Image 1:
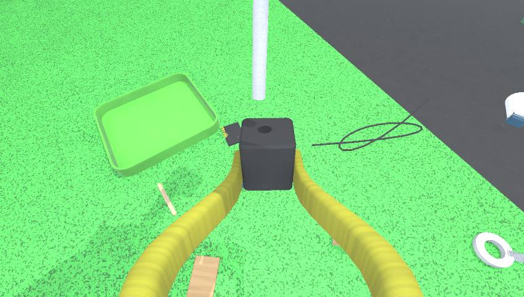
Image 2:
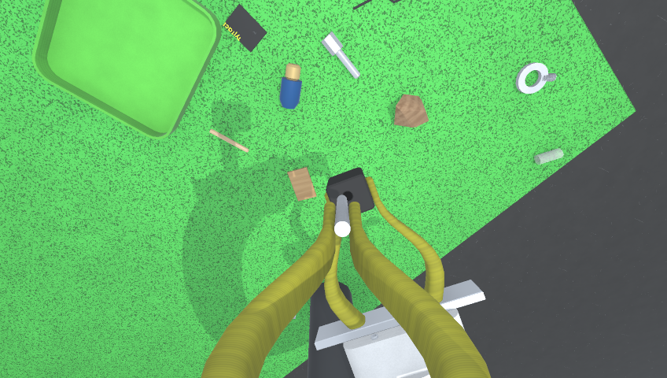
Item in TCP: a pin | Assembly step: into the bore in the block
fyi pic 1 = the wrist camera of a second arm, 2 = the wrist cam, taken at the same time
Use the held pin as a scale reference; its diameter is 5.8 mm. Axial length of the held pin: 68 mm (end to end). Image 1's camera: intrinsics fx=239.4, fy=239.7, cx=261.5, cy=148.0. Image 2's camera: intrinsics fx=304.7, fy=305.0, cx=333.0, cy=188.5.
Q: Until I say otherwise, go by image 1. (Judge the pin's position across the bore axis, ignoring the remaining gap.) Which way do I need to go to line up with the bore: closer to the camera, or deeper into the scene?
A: Closer to the camera.
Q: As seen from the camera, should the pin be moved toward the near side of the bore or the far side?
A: near
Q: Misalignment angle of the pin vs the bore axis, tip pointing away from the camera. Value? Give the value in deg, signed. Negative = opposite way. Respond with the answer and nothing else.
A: -6
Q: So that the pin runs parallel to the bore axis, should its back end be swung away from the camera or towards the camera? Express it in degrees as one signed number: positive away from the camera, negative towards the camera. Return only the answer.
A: -6
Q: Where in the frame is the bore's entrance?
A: (264, 128)
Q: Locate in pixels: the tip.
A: (258, 97)
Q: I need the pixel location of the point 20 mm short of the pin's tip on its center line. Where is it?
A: (259, 50)
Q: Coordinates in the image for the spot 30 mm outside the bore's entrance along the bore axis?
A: (263, 67)
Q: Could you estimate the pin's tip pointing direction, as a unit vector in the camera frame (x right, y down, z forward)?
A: [-0.03, 0.82, 0.57]
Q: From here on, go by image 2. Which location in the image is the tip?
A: (342, 199)
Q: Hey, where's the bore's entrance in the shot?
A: (347, 196)
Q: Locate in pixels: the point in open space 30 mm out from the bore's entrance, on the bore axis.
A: (347, 210)
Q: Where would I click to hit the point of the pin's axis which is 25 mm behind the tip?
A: (342, 207)
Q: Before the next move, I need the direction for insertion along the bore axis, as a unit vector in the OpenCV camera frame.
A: [0.04, -0.23, 0.97]
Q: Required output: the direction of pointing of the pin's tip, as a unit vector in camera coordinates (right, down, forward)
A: [0.03, -0.12, 0.99]
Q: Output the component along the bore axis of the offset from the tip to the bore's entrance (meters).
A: 0.015
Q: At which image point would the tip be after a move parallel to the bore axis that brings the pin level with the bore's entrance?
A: (342, 193)
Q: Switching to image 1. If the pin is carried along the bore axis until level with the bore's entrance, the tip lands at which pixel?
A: (259, 125)
